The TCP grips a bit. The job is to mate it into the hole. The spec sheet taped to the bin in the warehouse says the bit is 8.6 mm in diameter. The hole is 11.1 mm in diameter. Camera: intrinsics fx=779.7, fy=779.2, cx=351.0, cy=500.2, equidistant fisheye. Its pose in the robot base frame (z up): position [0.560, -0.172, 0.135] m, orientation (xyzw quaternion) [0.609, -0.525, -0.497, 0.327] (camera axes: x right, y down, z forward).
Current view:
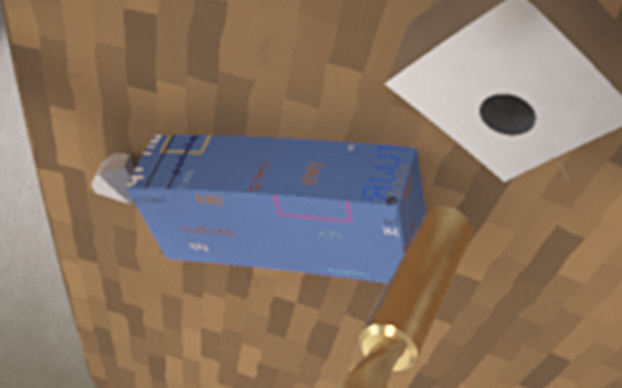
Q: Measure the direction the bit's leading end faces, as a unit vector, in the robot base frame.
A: [-0.27, -0.09, -0.96]
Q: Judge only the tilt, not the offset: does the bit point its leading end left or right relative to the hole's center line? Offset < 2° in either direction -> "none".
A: Right
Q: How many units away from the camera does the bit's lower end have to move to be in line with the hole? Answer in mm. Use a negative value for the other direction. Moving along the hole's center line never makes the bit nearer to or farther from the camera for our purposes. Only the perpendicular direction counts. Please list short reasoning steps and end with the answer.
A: Leading end at (448, 225), hole at (507, 115)
Gap along the axis ≈ 31.2 mm
Pushed straight in, it lands at (480, 105)
Its miss has a component of 2.8 px closer to the camera
Scale that way ≈ 3.72 px/mm
Offset = 2.8 / 3.72 = 0.8 mm
So: 0.8
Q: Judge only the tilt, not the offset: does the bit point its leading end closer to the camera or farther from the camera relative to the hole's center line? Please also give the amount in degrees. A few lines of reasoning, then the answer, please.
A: If it were straight, the bit would be seen about 52° from end-on
It's seen about 37° from end-on
Its rear end leans 52 - 37 = 15° closer to the camera, so its leading end points farther from the camera
So: Farther, 15°
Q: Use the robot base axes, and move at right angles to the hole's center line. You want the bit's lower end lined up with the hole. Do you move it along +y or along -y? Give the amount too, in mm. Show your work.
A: Move right ≈ 5.4 mm, along [-0.08, -1.00, 0.00]
Move farther from the camera ≈ 0.7 mm, along [-1.00, 0.08, 0.00]
y: 5.4 × -1.0 + 0.7 × 0.08 = -5.3 mm
So: -y, 5.3 mm
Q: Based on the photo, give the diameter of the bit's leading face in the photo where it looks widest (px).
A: 41 px
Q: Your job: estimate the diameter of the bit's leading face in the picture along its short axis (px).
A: 32 px
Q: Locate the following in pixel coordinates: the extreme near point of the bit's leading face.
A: (452, 209)
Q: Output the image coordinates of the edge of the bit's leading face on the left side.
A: (429, 219)
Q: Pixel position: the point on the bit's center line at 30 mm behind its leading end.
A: (392, 339)
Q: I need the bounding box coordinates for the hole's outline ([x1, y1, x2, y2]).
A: [479, 93, 536, 135]
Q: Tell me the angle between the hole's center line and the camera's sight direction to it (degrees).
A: 43°
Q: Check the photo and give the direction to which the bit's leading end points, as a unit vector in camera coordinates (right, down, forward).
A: [0.35, -0.77, 0.53]
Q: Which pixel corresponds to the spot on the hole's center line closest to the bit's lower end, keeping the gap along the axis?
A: (479, 236)
